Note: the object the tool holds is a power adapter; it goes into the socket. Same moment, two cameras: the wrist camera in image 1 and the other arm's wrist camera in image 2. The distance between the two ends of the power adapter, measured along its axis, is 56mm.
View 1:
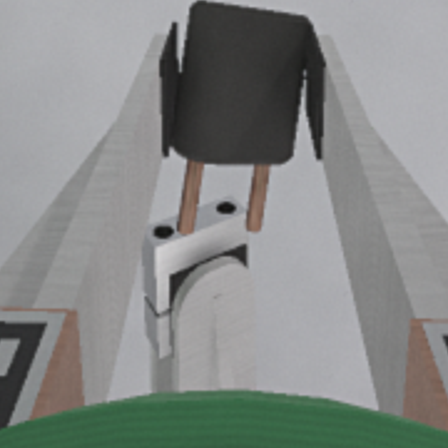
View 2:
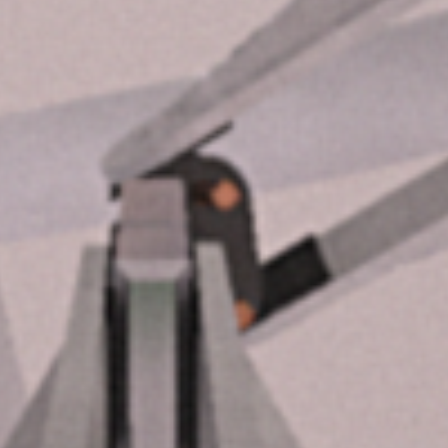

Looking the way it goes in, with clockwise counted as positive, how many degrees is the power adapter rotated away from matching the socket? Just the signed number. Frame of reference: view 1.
+5.2
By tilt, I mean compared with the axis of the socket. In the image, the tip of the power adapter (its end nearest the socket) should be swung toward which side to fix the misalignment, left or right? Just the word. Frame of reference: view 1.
right
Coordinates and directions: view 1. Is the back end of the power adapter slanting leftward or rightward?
It slants rightward.
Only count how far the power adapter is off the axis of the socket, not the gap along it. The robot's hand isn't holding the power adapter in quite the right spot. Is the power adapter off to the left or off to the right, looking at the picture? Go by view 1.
It's off to the right.
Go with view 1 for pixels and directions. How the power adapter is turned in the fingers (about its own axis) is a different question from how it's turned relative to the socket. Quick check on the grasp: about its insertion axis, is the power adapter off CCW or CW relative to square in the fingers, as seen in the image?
CCW
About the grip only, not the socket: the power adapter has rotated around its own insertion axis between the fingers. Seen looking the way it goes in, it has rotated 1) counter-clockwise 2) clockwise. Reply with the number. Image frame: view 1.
1
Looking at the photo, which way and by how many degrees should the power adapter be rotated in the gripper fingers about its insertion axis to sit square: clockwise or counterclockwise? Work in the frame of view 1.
clockwise, 28.8°
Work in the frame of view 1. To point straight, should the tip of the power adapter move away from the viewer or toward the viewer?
away
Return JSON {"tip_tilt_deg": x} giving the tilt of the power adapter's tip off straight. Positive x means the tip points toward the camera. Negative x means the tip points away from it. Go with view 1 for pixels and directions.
{"tip_tilt_deg": 16.3}
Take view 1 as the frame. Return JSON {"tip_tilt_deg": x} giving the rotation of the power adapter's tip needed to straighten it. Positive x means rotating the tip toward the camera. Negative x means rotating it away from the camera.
{"tip_tilt_deg": -16.3}
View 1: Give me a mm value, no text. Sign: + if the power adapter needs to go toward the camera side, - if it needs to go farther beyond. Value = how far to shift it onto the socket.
-11
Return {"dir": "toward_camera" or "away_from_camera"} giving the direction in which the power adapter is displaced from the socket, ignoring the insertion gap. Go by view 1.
{"dir": "toward_camera"}
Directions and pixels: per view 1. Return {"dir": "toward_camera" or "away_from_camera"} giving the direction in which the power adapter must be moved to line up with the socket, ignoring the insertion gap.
{"dir": "away_from_camera"}
